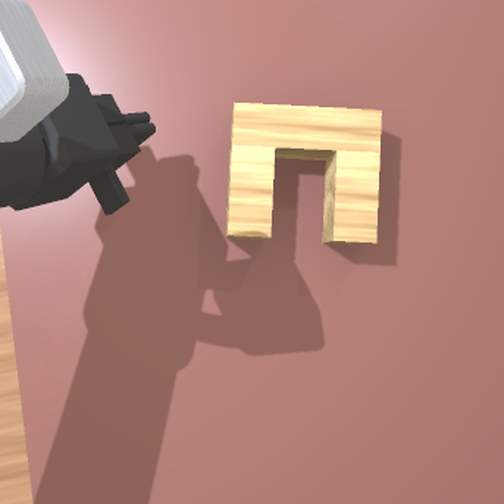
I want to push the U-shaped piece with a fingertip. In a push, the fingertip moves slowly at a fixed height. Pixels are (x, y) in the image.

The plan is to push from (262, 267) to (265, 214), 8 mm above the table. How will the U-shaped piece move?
It slides, and turns clockwise by about 15° (seen from above).
